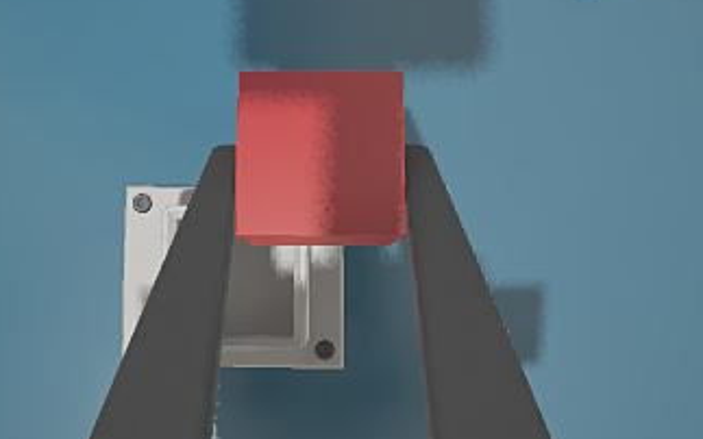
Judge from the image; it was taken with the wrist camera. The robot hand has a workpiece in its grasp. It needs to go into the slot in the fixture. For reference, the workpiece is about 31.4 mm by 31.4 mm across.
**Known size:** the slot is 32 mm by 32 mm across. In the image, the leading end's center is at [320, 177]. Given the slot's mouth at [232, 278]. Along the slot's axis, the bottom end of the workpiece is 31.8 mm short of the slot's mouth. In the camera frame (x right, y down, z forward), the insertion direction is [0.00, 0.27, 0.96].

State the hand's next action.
Shift the workpiece 23.4 mm left and 23.2 mm down in the image. Then guide it straight in.
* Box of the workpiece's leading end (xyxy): [251, 110, 390, 245]
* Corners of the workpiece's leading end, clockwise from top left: [253, 110], [388, 110], [390, 245], [251, 245]
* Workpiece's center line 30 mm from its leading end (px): [320, 156]
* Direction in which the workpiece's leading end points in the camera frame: [0.00, 0.27, 0.96]
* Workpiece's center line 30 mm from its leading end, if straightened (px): [320, 156]
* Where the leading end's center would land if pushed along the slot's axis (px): [321, 193]
